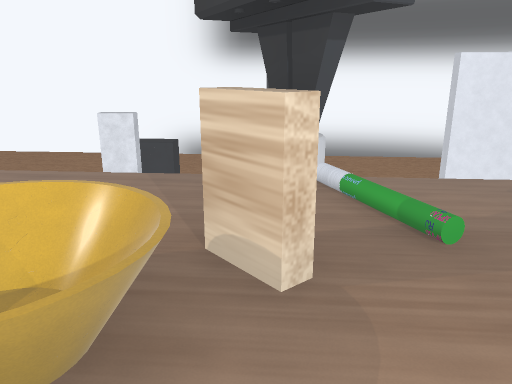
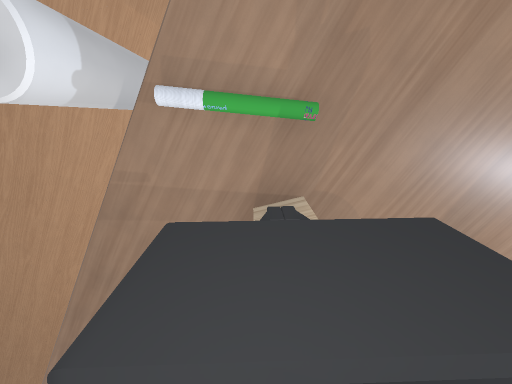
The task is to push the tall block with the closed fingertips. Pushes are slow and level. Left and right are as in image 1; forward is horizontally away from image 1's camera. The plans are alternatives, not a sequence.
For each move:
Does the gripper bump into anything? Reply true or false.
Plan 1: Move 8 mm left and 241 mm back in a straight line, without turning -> true
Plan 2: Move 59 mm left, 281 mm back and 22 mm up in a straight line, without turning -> true
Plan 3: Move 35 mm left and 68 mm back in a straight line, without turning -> true
